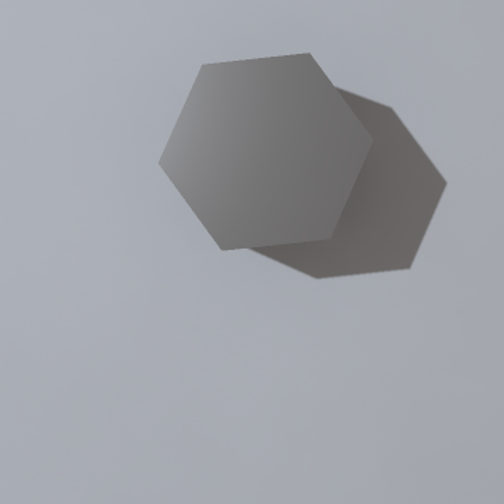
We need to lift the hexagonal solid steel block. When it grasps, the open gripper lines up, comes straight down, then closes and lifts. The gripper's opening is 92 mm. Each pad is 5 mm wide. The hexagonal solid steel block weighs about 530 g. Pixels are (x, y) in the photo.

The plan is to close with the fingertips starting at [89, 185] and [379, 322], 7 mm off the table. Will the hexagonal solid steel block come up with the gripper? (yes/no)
no
